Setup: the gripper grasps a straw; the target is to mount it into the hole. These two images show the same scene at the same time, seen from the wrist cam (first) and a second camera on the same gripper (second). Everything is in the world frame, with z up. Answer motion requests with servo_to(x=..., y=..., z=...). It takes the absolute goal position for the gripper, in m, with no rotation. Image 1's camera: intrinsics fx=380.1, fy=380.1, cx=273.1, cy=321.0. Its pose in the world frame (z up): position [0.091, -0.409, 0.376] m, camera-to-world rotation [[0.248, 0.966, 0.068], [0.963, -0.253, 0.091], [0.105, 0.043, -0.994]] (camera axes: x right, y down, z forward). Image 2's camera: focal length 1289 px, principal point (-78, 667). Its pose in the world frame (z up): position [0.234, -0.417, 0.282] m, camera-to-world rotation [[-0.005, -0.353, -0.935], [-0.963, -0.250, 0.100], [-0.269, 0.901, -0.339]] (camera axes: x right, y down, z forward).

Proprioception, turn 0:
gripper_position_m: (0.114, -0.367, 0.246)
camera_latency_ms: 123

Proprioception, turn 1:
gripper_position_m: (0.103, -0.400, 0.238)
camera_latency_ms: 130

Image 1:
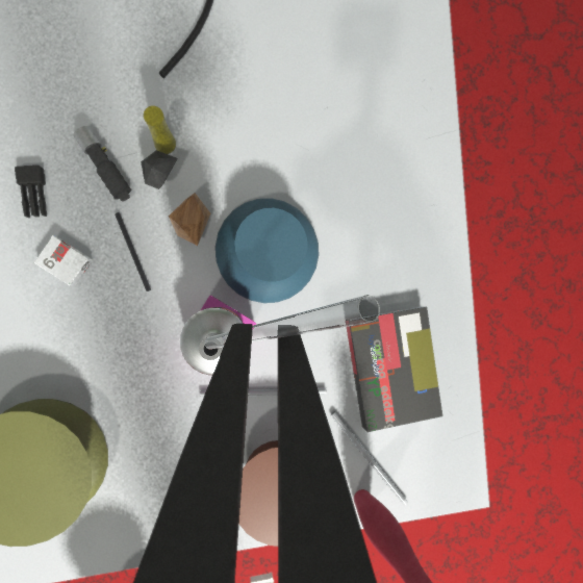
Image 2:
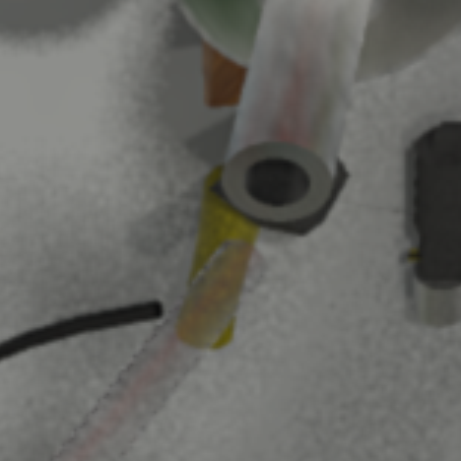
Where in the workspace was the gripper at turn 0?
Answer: (0.114, -0.367, 0.246)

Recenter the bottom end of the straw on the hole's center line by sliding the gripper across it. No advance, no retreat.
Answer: servo_to(x=0.107, y=-0.401, z=0.238)
